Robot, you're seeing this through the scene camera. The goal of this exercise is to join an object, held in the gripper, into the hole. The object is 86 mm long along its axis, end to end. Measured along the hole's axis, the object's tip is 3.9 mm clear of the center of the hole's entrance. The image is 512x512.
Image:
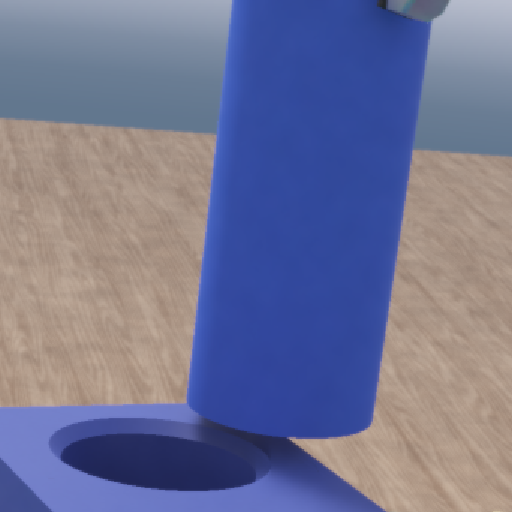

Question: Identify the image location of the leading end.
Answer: [279, 408]

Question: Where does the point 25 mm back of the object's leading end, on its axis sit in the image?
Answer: [299, 254]

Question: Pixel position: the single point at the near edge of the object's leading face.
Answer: [277, 436]

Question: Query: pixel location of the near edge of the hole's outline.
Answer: [153, 484]

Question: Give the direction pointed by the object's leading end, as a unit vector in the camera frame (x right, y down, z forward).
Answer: [-0.09, 0.93, 0.37]

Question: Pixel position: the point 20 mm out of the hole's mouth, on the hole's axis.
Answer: [174, 325]

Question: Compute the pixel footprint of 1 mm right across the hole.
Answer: 6.6

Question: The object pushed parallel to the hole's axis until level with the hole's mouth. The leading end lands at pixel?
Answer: [276, 431]

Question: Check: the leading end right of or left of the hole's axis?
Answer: Right

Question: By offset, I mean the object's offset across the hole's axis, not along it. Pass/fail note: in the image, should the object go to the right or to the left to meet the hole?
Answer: To the left

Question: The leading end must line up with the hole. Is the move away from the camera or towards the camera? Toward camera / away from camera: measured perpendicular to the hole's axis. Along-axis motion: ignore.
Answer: Towards

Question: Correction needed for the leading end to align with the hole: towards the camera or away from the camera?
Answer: Towards

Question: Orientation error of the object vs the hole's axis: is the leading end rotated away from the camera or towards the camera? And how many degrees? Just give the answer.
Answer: 0.0 degrees

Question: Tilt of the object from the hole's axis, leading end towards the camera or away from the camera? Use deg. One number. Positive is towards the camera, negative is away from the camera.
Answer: 0.0

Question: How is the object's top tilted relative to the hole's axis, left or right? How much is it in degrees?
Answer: 0.0 degrees

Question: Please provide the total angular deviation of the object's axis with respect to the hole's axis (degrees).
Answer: 0.0
